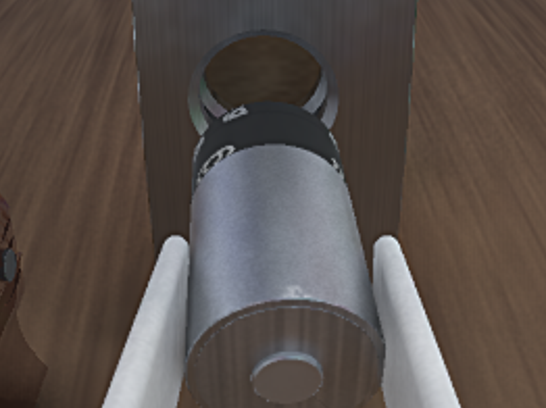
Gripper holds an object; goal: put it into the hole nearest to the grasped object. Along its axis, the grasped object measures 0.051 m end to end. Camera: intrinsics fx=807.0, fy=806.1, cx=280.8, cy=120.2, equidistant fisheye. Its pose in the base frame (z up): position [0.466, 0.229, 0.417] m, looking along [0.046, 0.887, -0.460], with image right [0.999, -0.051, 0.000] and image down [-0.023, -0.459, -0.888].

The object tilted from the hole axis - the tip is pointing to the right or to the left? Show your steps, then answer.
Tip at [266, 165]
50 mm back along its center line: [287, 374]
If it were straight, that would be at [273, 366]
The difference has a component of 13.9 px to the right
At about 7.94 px/mm, that's 13.9 / 7.94 = 1.8 mm
Its tail end leans asin(1.8 / 50) = 2° that way, so its tip points to the left
Answer: left
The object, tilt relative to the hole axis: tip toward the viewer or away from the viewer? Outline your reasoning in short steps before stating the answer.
If it were straight, the object would be seen about 31° from end-on
It's seen about 32° from end-on
Its tail end leans 32 - 31 = 1° away from the viewer, so its tip points toward the viewer
Answer: toward
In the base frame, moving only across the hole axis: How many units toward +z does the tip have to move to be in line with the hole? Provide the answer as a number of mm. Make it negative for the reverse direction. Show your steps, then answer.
Move to the right ≈ -0.2 mm, along [1.00, -0.02, 0.02]
Move away from the viewer ≈ -1.5 mm, along [0.02, 0.00, -1.00]
z: -0.2 × 0.02 + -1.5 × -1.0 = 1.5 mm
Answer: 1.5
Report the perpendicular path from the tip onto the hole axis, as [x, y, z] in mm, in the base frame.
[-0.2, 0.0, 1.5]
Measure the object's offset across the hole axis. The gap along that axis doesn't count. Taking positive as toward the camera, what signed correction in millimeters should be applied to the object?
+1.5 mm
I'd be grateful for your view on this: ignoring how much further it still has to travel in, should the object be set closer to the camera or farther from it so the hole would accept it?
closer
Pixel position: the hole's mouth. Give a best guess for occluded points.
[263, 100]
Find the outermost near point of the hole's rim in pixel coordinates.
[261, 39]
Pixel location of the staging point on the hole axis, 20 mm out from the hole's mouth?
[264, 148]
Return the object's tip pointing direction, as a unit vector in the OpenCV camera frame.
[-0.07, -0.49, 0.87]
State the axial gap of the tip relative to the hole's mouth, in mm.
23.3
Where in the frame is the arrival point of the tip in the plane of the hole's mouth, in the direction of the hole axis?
[264, 106]
